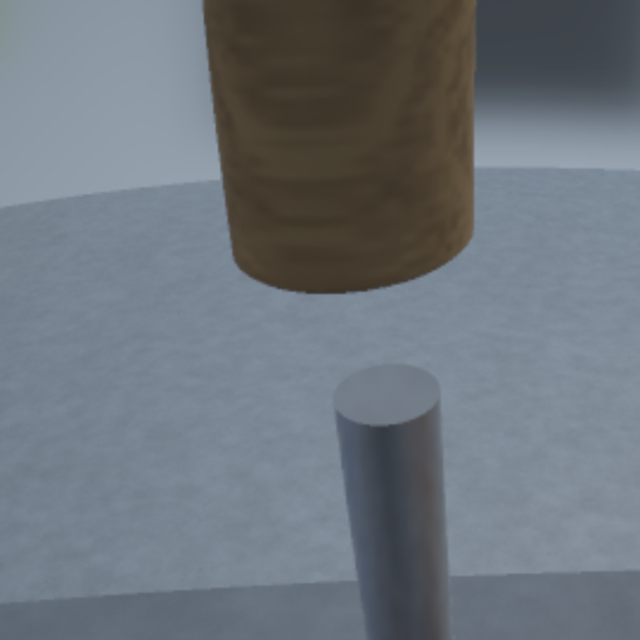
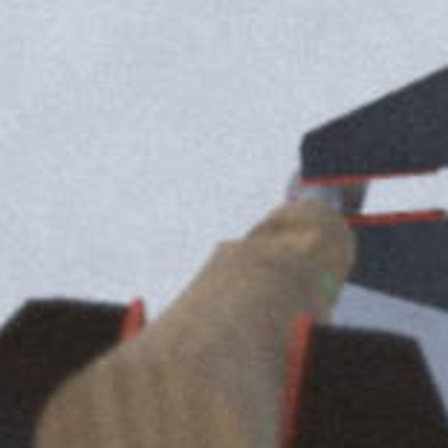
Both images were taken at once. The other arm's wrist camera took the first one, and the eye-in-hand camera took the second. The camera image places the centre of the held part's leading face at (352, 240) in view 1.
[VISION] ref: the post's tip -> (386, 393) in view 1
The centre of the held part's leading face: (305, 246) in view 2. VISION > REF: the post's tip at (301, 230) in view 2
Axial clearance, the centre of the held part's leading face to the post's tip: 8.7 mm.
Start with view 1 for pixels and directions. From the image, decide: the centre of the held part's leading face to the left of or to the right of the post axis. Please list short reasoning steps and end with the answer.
Leading end at (352, 240), post at (386, 393)
Gap along the axis ≈ 8.7 mm
Pushed straight on, it lands at (366, 404)
Its miss has a component of 20.7 px left
Scale that way ≈ 21.01 px/mm
Offset = 20.7 / 21.01 = 1.0 mm
Final answer: left
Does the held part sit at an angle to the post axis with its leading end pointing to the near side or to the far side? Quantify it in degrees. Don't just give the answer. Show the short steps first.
If it were straight, the held part would be seen about 64° from end-on
It's seen about 65° from end-on
Its rear end leans 65 - 64 = 1° to the far side, so its leading end points to the near side
Final answer: near side, 1°
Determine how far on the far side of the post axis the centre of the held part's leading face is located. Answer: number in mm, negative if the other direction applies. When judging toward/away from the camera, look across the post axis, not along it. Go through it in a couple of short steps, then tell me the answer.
Leading end at (352, 240), post at (386, 393)
Gap along the axis ≈ 8.7 mm
Pushed straight on, it lands at (366, 404)
Its miss has a component of 9.4 px to the near side
Scale that way ≈ 11.97 px/mm
Offset = 9.4 / 11.97 = 0.8 mm
Final answer: -0.8
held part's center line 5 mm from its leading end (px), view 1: (345, 131)
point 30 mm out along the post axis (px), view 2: (274, 270)
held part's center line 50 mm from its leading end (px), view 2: (233, 354)
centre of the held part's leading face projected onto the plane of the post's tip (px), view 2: (311, 236)
